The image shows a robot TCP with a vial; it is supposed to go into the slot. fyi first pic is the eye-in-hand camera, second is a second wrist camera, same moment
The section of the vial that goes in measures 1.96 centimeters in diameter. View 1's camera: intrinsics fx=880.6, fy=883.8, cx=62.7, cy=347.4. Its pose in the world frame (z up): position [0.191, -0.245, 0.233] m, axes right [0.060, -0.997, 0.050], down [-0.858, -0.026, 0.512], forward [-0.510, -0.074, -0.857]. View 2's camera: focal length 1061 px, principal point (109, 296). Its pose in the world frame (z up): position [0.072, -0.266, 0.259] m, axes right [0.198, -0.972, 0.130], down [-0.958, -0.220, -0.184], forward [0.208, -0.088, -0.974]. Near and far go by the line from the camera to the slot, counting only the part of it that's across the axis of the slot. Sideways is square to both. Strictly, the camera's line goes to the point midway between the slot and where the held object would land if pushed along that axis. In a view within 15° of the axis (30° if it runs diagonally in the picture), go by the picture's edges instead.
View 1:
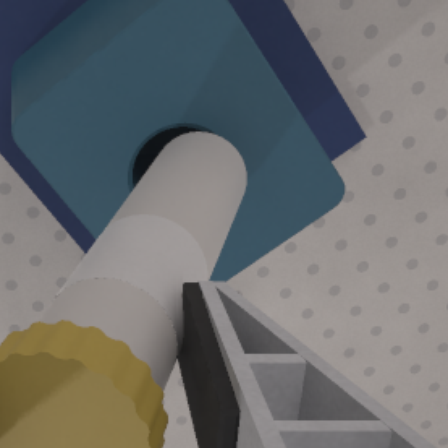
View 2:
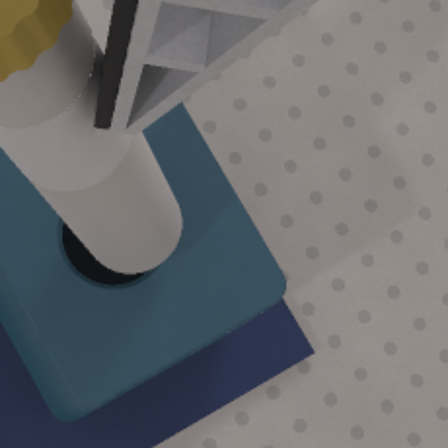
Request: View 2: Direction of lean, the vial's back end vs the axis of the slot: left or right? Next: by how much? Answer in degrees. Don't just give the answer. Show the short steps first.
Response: Tip at (134, 227)
50 mm back along its center line: (68, 128)
If it were straight, that would be at (184, 146)
The difference has a component of 108.7 px left
At about 6.52 px/mm, that's 108.7 / 6.52 = 16.7 mm
Its back end leans asin(16.7 / 50) = 20° that way, so its tip points right
Final answer: left, 20°
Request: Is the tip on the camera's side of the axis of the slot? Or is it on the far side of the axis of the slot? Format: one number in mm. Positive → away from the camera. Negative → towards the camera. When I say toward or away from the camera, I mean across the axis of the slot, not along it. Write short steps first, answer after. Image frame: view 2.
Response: View 2: tip at (134, 227), slot at (112, 234)
View 1: tip at (200, 176), slot at (179, 175)
Let g be the gap along the axis, d the offset away from view 2's camera, and s the offset to the right in view 2
s ≈ 3.0 mm
In view 2 it looks 3.3 mm out along the axis: 0.28 g + 0.96 d - 0.02 s = 3.3
In view 1 it looks 2.2 mm out along the axis: 0.38 g - 0.61 d + 0.7 s = 2.2
Solving: g = 4.0 mm, d = 2.3 mm
Final answer: 2.3
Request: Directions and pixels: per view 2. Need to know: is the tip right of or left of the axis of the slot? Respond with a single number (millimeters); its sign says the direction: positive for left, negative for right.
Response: -3.0
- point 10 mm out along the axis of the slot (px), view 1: (187, 191)
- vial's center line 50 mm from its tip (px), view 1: (146, 273)
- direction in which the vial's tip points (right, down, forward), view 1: [0.31, -0.48, 0.82]
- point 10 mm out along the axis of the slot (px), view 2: (119, 222)
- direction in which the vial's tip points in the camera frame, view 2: [0.22, 0.24, 0.94]
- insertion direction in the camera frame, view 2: [-0.13, 0.18, 0.97]
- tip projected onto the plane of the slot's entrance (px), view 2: (130, 232)
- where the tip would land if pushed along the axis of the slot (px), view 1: (196, 170)
